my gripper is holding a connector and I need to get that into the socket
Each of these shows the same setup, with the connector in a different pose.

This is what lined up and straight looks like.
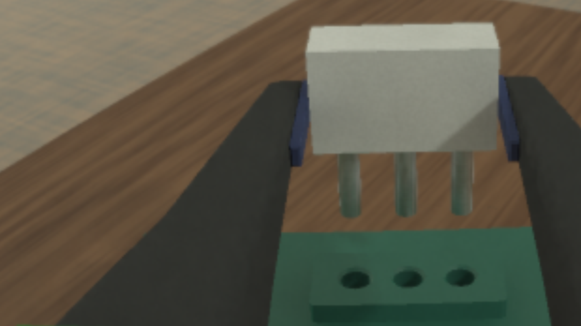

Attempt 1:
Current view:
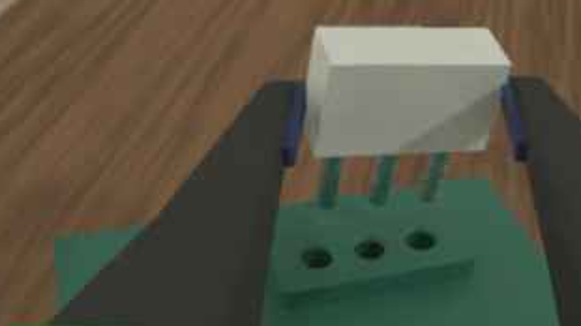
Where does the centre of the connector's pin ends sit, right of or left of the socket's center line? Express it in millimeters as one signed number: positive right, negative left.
1
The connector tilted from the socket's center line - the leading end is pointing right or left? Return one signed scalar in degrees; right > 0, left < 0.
-7
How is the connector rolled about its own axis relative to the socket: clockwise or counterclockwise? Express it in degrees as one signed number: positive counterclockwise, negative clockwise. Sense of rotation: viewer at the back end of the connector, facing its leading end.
-3
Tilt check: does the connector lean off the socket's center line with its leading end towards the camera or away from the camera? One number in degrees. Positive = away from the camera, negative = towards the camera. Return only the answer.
5
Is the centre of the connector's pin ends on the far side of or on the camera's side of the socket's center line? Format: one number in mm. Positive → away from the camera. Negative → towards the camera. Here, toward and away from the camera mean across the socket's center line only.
7

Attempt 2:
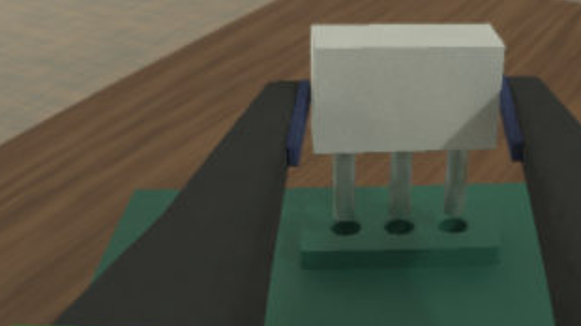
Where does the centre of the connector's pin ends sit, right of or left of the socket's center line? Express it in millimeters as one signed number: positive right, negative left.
0
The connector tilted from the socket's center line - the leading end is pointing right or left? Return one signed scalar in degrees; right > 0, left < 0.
-3
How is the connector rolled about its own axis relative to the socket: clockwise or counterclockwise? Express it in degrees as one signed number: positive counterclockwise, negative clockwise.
7
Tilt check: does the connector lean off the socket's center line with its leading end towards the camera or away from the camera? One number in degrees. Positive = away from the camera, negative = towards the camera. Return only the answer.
-1
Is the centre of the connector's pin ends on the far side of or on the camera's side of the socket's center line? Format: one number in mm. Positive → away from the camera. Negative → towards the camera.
-5

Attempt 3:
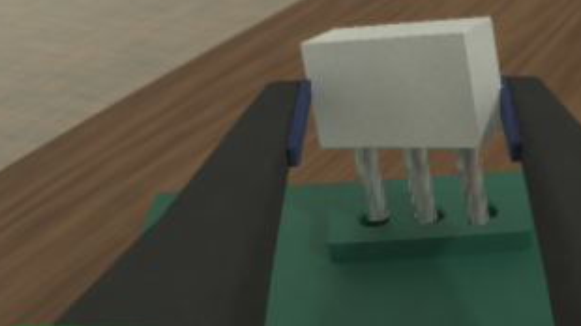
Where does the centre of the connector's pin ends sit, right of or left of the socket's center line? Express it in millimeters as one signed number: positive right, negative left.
-1
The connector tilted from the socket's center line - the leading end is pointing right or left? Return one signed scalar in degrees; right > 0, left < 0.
6
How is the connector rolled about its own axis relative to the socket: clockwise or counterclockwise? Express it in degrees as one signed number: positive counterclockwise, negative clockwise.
-28
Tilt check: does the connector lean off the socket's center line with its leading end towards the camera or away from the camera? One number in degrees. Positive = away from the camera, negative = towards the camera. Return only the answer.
-10
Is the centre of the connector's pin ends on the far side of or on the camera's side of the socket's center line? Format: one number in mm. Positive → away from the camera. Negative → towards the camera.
-8

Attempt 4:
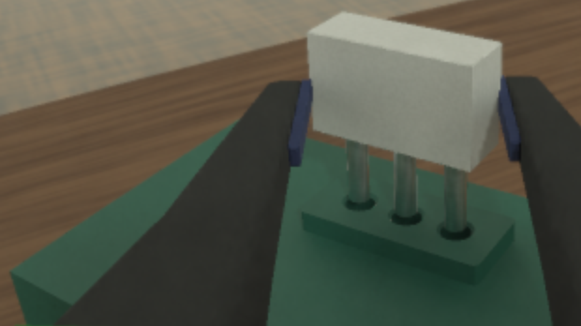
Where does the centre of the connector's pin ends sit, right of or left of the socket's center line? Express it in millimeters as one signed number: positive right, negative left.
0
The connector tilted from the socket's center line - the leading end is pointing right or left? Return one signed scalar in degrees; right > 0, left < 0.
0
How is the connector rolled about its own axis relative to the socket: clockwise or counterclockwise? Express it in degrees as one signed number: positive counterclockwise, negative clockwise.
0
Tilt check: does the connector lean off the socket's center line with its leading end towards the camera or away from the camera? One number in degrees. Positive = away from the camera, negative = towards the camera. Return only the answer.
0
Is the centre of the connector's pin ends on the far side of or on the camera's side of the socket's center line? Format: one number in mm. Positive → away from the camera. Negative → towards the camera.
0

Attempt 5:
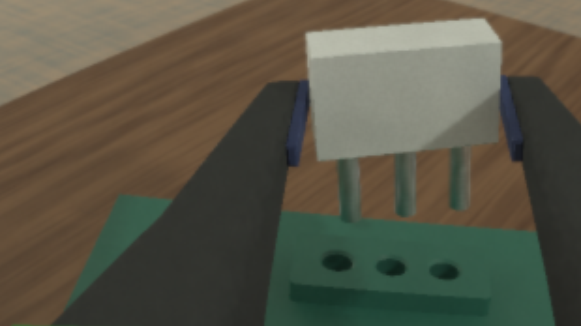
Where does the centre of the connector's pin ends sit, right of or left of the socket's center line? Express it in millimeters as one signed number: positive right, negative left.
2
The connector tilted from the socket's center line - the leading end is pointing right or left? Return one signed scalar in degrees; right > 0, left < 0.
7
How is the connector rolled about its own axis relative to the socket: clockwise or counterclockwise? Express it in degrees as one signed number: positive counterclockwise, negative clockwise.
9
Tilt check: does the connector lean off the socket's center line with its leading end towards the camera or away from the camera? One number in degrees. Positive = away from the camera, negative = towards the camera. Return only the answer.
1
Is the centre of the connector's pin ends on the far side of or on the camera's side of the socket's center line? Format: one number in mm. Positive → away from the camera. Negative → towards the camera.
2

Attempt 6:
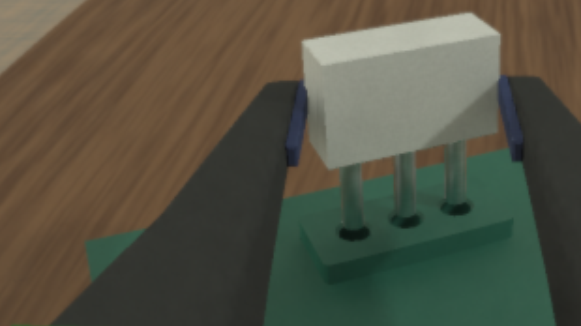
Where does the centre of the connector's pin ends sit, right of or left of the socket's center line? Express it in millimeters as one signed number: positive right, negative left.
0
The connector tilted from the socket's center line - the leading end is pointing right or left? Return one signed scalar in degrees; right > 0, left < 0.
0
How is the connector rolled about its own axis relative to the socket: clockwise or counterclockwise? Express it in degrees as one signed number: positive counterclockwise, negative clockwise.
0
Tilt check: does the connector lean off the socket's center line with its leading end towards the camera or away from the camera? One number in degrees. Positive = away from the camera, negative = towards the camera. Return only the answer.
0
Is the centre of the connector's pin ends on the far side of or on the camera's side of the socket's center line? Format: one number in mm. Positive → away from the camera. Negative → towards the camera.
0

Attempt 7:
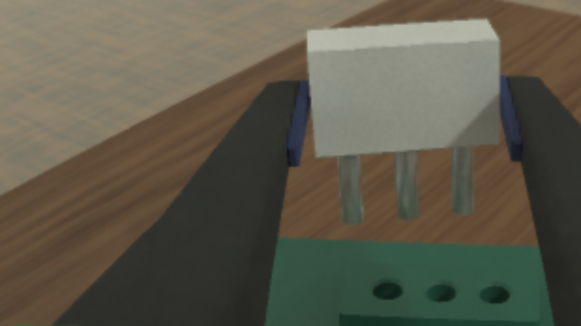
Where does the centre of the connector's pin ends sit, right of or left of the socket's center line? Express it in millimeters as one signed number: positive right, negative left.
-7
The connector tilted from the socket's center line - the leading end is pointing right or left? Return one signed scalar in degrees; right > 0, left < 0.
1
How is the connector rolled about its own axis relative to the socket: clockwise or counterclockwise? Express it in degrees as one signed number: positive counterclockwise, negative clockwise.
11
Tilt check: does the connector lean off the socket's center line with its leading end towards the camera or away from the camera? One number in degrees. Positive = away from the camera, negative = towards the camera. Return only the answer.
-3
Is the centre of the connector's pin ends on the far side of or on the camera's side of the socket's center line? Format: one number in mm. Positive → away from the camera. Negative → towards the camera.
3
